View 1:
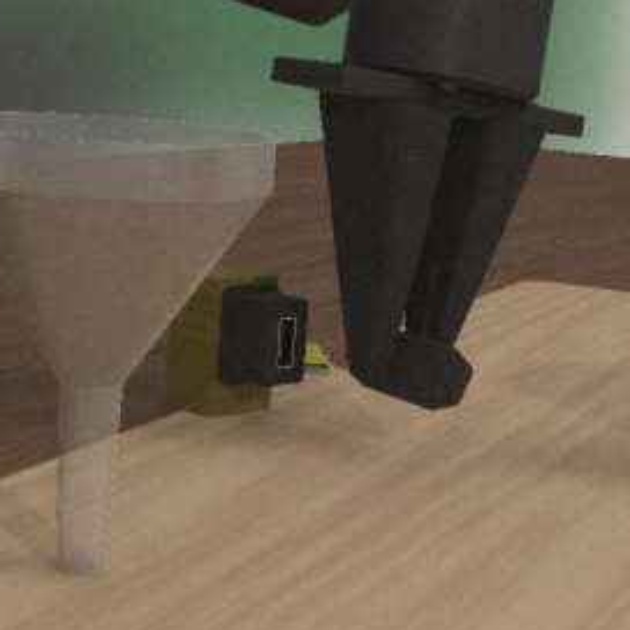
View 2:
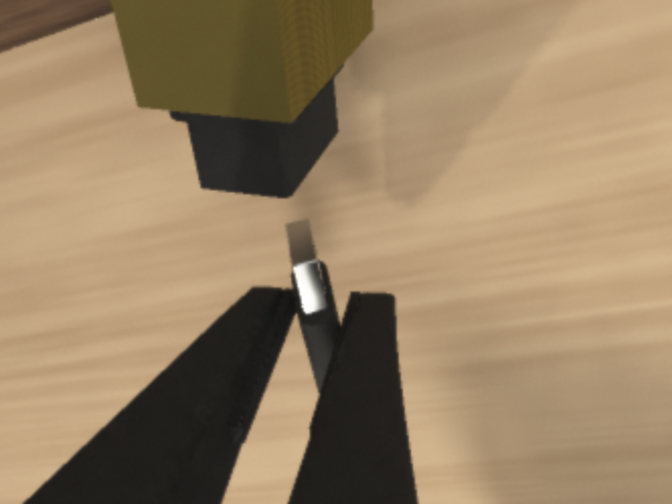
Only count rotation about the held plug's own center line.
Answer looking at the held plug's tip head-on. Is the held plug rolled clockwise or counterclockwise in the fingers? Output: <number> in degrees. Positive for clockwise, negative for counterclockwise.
-22
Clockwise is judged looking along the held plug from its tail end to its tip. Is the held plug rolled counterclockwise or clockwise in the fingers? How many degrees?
22° clockwise
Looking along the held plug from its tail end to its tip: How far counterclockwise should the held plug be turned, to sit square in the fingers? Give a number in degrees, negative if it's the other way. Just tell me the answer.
+22
